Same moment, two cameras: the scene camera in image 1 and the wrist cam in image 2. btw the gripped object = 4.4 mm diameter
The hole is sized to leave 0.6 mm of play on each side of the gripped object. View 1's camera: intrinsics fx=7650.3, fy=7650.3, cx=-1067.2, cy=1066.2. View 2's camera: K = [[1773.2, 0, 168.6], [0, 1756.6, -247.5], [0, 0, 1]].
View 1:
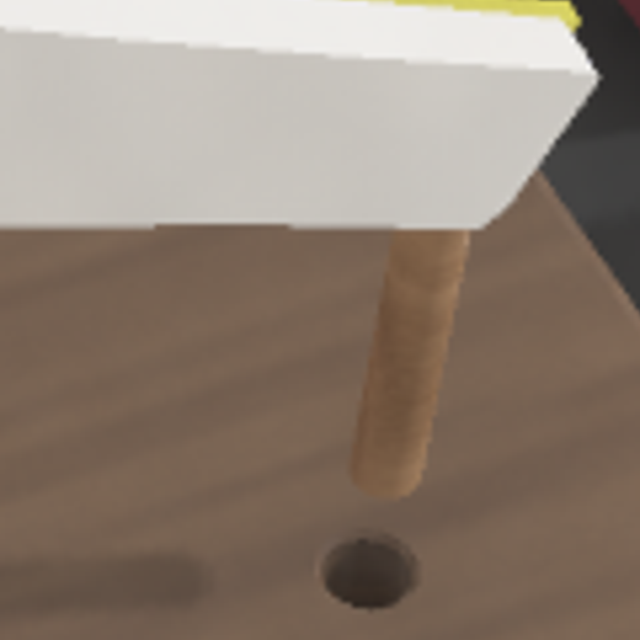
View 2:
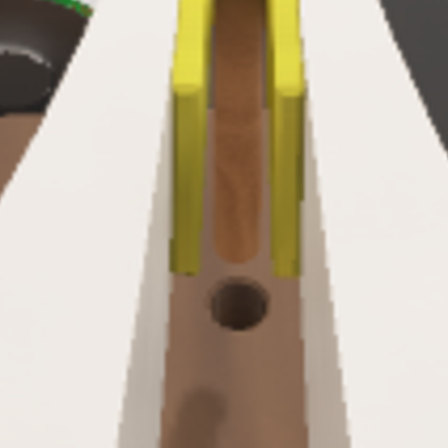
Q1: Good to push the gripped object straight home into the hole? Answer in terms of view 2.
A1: Yes. It's lined up and straight, so slide it straight in.
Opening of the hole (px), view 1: (367, 569)
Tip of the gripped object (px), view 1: (384, 470)
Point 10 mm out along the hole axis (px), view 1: (387, 467)
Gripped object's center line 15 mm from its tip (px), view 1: (416, 310)
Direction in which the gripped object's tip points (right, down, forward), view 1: [0.03, 0.57, 0.82]
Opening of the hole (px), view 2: (238, 303)
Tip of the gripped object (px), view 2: (237, 244)
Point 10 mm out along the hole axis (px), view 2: (239, 240)
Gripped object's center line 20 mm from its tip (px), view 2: (238, 103)
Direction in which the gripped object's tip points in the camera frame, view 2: [0.02, 0.79, 0.61]
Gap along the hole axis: 9.4 mm
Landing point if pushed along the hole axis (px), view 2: (236, 303)
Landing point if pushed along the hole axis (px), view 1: (365, 567)
